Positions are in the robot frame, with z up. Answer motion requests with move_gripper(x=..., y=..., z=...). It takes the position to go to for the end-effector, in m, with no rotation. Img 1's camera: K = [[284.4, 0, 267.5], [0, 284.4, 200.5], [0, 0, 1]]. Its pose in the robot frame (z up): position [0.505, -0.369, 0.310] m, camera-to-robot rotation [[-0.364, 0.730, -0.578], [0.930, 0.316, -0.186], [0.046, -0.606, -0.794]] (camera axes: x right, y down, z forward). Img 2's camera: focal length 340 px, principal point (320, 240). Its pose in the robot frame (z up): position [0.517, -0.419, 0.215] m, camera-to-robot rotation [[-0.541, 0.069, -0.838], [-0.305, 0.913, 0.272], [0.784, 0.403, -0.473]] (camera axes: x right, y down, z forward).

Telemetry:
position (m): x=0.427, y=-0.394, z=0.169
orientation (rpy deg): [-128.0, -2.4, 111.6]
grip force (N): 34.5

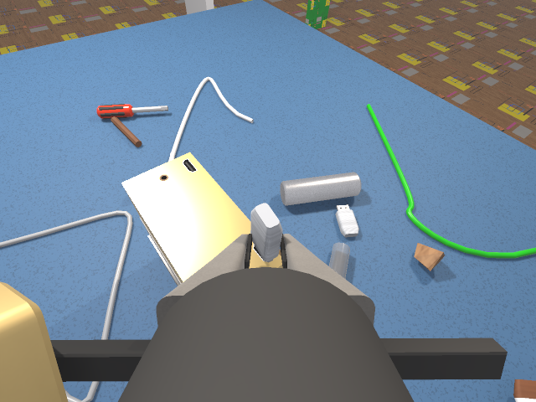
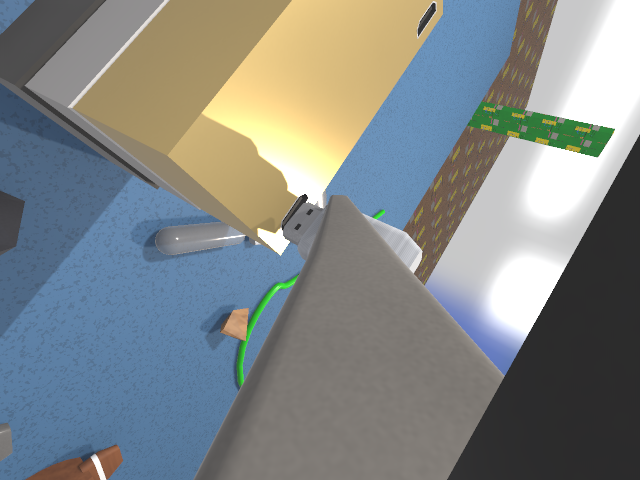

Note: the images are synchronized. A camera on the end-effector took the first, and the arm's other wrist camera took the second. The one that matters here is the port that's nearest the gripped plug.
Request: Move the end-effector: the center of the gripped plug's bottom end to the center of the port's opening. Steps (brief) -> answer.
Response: Now at x=0.427, y=-0.394, z=0.169
Move by x=-0.001, y=-0.002, z=-0.002
x: 0.427 - 0.001 = 0.426
y: -0.394 - 0.002 = -0.396
z: 0.169 - 0.002 = 0.167
=> move_gripper(x=0.426, y=-0.396, z=0.167)
